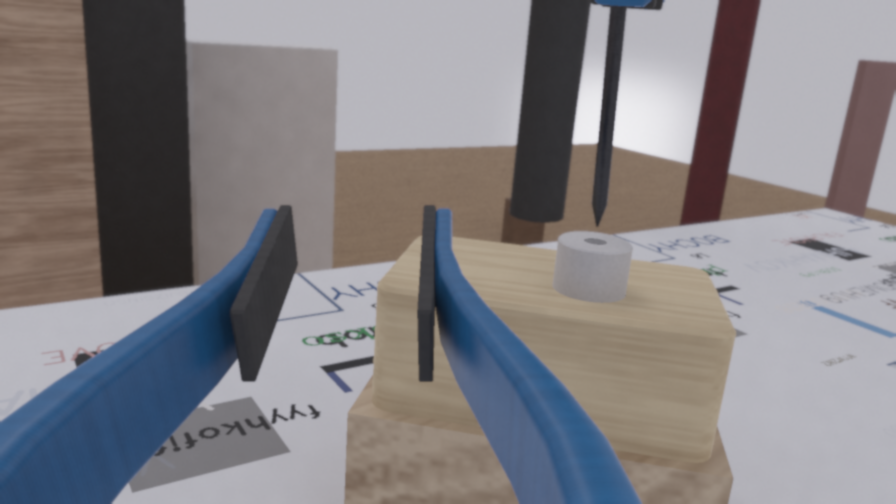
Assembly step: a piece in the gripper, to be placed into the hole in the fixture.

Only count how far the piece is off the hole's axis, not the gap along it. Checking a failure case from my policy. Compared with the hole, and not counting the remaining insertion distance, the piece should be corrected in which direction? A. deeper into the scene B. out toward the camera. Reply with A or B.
B
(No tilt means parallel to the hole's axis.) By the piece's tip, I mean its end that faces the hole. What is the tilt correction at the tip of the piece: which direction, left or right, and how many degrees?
Left, 2.3°
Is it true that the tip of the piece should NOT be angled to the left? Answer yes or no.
no
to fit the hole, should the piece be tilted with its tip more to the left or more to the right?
left
